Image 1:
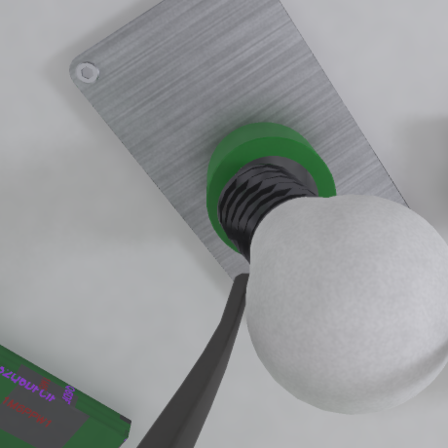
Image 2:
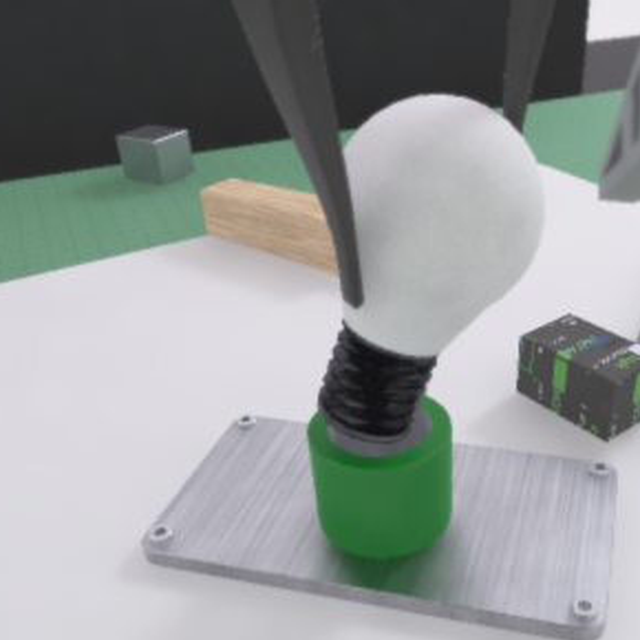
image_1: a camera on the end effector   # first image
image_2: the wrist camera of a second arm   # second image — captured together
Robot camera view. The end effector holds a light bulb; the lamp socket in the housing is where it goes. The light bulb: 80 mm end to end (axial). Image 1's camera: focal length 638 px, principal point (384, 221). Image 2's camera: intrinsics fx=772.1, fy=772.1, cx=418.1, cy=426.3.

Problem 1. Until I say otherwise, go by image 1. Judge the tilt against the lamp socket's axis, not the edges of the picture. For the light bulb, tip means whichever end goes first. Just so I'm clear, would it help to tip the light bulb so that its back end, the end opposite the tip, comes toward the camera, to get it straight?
Yes

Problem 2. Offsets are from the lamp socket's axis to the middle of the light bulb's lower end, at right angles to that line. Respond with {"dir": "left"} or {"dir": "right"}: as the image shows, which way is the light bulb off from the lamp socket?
{"dir": "left"}

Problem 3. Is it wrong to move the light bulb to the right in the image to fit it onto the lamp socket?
No

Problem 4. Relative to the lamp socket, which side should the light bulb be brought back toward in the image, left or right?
Right

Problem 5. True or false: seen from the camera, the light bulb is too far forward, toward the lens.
True

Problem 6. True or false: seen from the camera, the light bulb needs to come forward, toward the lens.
False

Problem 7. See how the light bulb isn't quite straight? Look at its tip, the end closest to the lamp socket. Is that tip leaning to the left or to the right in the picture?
Left
